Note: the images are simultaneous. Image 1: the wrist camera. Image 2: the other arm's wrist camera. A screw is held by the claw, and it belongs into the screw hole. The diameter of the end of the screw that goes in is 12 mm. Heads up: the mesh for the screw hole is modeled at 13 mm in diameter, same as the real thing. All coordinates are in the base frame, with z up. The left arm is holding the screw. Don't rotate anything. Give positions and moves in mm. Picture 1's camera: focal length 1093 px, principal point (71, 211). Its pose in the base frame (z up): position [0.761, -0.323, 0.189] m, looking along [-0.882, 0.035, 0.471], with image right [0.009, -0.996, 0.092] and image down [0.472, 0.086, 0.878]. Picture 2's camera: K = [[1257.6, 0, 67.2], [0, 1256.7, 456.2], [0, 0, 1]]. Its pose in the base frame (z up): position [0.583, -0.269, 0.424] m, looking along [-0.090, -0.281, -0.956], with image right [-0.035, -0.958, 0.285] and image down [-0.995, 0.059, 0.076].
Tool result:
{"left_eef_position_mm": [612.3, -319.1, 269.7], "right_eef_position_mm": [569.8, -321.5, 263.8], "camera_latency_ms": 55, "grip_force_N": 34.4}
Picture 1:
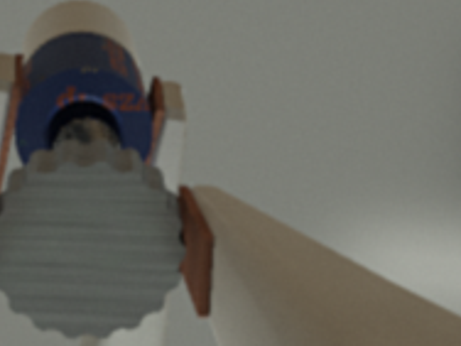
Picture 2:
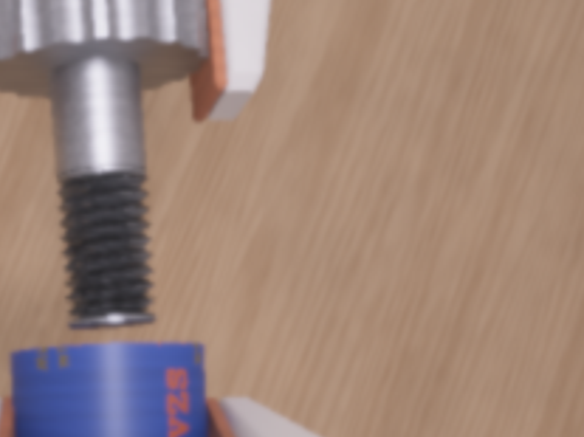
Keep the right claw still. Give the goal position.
[569.8, -321.5, 263.8]
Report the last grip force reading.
34.4 N
